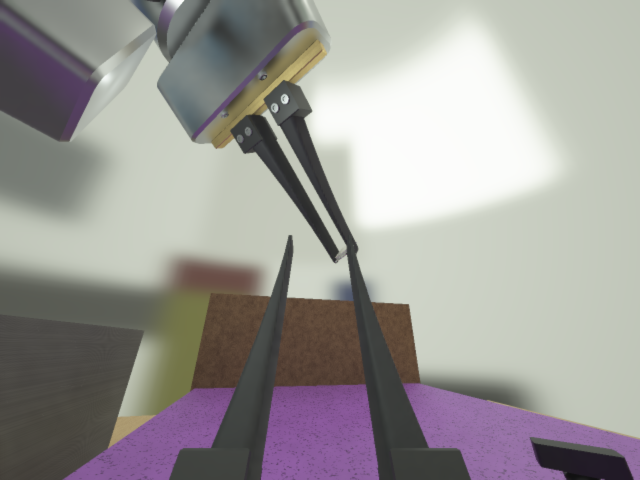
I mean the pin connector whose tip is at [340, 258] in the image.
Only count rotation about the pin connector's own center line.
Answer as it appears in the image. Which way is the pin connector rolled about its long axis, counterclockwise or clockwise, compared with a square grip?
Counterclockwise

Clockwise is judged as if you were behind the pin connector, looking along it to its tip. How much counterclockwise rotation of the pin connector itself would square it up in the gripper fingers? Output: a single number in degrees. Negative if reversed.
14

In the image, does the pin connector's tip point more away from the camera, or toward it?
Toward
